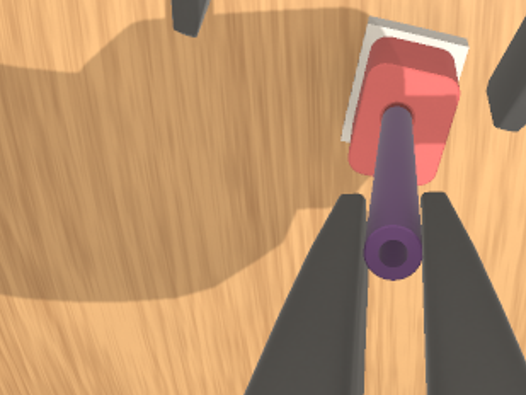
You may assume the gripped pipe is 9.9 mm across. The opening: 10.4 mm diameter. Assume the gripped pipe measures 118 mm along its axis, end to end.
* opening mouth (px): x=397, y=118
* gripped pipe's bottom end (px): x=396, y=121
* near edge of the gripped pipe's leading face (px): x=397, y=106
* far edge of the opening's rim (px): x=397, y=131
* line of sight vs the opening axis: 25°
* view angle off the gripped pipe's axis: 11°
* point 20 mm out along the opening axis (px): x=397, y=145
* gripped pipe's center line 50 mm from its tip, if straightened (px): x=395, y=203
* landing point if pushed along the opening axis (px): x=397, y=105
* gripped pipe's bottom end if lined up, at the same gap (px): x=397, y=134

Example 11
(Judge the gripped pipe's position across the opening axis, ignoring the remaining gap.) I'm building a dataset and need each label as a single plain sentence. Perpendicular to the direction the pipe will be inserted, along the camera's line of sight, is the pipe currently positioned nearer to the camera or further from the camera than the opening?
It is positioned nearer to the camera.

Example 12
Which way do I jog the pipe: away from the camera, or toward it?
away

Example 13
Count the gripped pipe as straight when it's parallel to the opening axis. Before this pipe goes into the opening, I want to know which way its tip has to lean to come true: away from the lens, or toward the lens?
Toward the lens

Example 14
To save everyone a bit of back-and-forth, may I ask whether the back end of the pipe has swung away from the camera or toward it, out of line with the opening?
Toward
